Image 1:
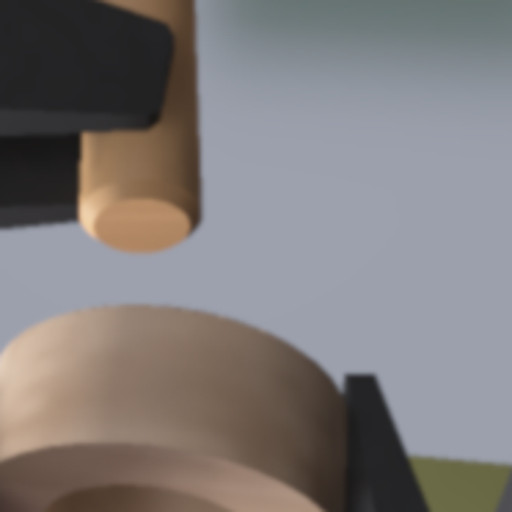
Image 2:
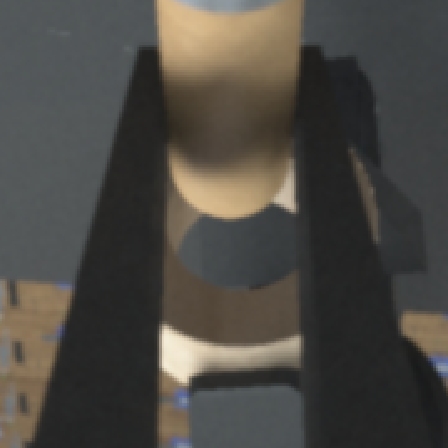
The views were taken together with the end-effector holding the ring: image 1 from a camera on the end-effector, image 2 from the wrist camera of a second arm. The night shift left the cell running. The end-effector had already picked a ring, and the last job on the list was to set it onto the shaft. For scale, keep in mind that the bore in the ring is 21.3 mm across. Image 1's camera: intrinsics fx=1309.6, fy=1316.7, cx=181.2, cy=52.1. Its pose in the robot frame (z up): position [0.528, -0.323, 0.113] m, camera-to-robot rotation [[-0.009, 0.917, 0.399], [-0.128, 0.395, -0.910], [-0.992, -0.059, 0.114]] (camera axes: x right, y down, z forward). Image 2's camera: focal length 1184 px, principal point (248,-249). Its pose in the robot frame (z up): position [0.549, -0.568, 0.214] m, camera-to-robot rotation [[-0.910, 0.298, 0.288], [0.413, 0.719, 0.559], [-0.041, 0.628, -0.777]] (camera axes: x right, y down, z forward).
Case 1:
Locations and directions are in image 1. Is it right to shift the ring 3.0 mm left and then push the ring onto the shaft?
No. Swing the ring's tail end 8° right and 3° away from the camera, pivoting on its leading end. Then make that move, and push it straight on.
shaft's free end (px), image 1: (141,226)
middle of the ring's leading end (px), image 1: (169,404)
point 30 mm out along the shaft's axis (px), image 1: (140,477)
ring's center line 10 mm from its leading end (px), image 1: (157,496)
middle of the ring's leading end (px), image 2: (243,214)
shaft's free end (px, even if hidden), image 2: (230,163)
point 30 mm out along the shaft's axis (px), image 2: (230,255)
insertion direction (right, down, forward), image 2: [0.01, -0.68, -0.73]
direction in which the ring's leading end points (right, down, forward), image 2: [-0.04, -0.77, -0.63]
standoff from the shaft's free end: 23.0 mm
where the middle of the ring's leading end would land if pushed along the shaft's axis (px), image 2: (245,139)
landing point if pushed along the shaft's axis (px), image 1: (167,217)
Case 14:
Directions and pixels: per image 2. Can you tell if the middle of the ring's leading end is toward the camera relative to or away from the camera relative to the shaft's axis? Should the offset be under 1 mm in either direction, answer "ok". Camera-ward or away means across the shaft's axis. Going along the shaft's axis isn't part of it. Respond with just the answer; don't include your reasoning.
away
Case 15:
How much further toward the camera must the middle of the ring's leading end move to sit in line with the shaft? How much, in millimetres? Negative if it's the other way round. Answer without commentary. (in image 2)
3.1
